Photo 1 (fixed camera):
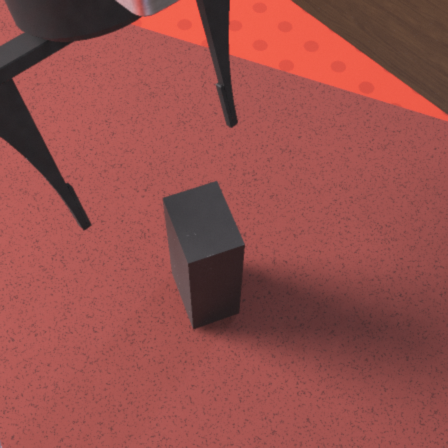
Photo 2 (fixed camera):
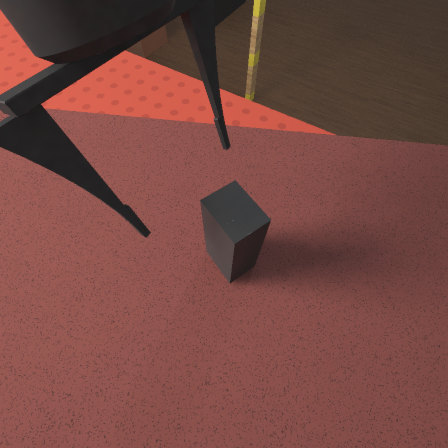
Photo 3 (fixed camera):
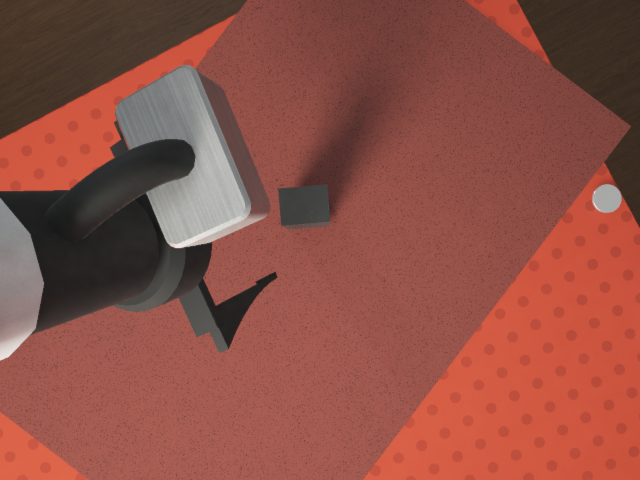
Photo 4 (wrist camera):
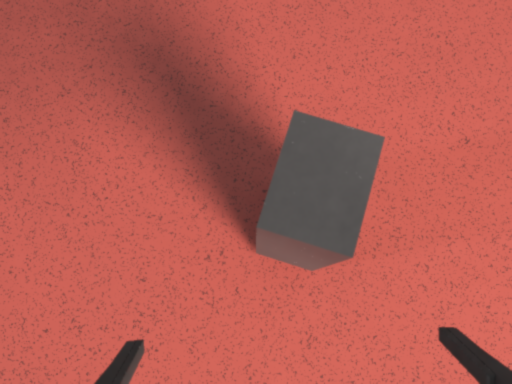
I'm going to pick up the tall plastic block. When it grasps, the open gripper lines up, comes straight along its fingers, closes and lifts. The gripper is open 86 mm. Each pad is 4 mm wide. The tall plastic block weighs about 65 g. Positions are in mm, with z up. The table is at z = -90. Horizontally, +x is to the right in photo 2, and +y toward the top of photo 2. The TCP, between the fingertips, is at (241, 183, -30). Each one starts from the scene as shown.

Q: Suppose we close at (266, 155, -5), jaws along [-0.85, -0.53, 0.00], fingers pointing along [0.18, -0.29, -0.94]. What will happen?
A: The fingers miss it, and close on air.

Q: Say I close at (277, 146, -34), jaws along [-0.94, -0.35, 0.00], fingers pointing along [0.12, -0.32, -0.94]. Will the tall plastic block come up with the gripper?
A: Yes

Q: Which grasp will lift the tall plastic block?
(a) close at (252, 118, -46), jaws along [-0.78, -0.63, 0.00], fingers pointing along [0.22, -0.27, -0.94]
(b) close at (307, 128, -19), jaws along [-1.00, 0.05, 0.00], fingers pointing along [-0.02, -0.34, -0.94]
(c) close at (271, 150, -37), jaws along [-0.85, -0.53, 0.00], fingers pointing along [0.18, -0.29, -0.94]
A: (c)
